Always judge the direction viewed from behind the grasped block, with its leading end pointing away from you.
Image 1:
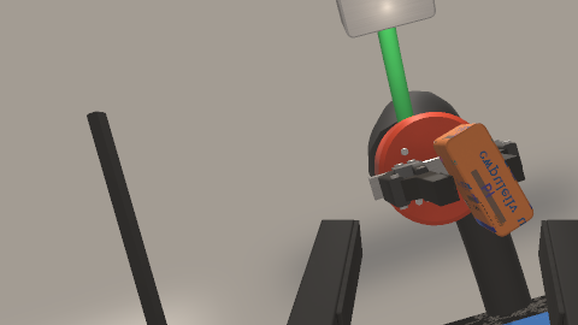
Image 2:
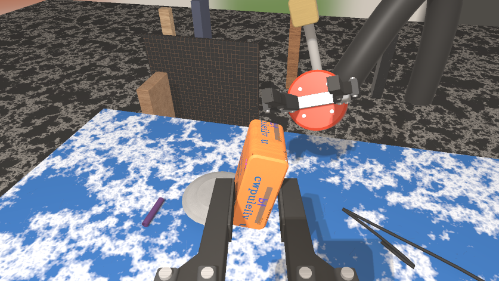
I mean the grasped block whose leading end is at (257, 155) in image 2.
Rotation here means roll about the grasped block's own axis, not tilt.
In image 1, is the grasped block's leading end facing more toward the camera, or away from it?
Toward
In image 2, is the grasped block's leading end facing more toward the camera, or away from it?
Away
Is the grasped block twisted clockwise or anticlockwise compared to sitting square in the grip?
Clockwise
